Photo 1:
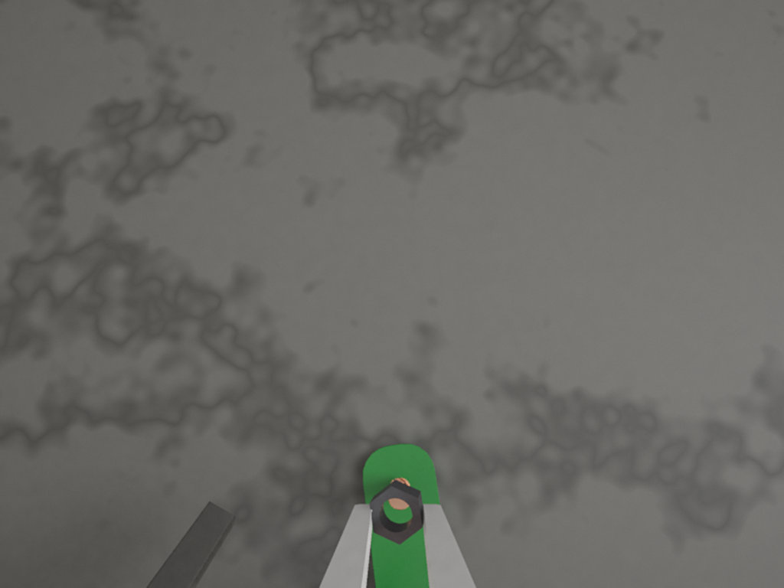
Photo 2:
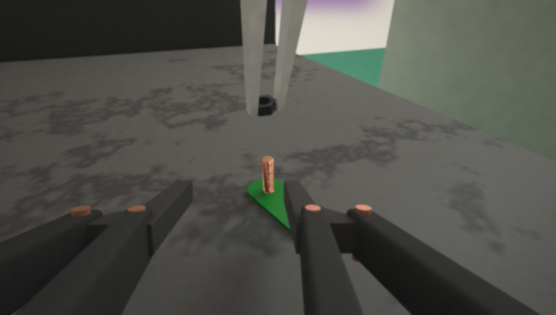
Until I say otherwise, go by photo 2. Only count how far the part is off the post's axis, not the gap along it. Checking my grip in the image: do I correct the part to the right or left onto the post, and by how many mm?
Right, 0.7 mm
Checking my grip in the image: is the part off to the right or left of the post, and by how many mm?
Left, 0.7 mm
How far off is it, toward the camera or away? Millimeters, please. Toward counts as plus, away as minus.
-0.9 mm
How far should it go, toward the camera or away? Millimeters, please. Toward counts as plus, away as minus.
+0.9 mm
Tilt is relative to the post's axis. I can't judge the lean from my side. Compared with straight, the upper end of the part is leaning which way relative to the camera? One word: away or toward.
toward
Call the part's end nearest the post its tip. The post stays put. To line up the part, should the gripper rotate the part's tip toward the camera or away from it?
Rotate the tip 12.8° toward the camera.
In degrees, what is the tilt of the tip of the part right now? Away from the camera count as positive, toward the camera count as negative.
+12.8°
